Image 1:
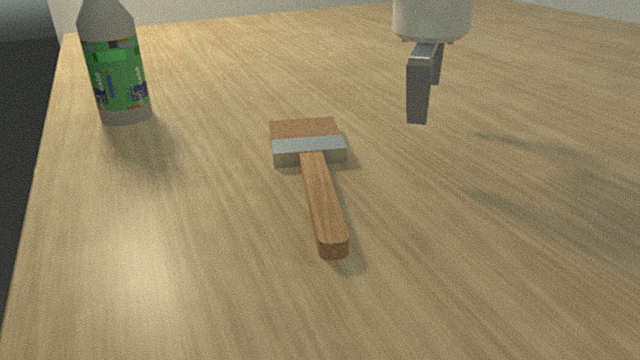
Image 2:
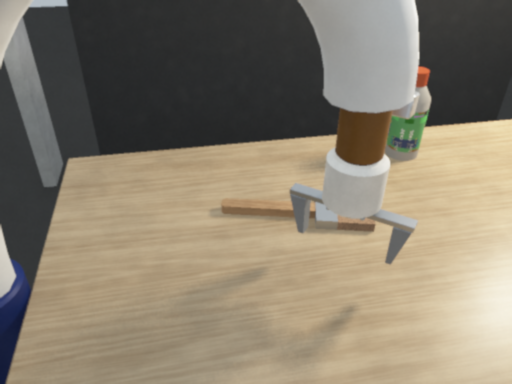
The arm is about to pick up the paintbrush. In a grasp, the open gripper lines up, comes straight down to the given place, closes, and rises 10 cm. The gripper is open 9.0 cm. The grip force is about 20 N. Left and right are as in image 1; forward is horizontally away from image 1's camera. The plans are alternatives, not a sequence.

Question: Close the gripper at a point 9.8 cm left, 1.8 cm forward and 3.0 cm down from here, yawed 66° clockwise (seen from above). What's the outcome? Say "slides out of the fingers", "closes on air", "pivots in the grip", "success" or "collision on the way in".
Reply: success

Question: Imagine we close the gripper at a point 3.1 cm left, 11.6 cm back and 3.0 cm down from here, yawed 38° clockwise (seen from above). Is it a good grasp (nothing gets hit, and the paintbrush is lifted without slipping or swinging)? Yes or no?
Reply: No

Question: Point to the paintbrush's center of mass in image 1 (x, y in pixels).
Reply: (310, 158)

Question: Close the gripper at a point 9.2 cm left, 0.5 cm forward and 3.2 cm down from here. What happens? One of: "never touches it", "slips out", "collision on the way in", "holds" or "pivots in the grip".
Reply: collision on the way in

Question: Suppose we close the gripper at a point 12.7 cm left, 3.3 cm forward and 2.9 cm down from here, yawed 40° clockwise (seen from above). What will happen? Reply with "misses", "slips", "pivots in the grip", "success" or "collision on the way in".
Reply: slips

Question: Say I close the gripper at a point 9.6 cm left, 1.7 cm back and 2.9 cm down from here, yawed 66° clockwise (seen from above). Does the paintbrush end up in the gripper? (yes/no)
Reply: yes

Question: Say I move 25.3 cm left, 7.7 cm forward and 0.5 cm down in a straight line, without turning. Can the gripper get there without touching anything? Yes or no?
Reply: No

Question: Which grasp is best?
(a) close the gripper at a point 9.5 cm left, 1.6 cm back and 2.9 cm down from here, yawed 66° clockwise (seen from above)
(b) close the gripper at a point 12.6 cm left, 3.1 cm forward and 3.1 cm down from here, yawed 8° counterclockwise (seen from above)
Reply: (a)

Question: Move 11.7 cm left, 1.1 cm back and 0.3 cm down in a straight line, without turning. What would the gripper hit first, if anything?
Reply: Nothing

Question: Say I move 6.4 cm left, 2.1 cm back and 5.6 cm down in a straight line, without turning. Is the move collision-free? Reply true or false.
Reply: false
